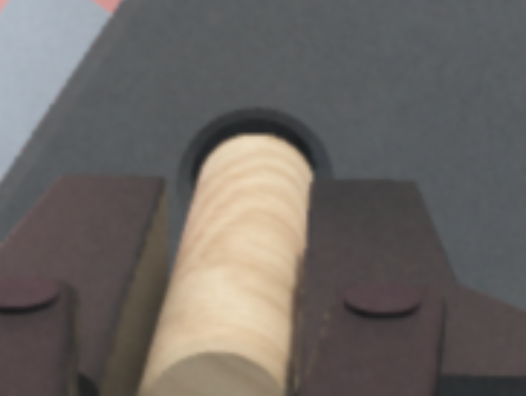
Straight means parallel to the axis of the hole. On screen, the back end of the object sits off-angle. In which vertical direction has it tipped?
Down

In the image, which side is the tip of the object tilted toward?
Right

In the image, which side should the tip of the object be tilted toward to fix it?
Left
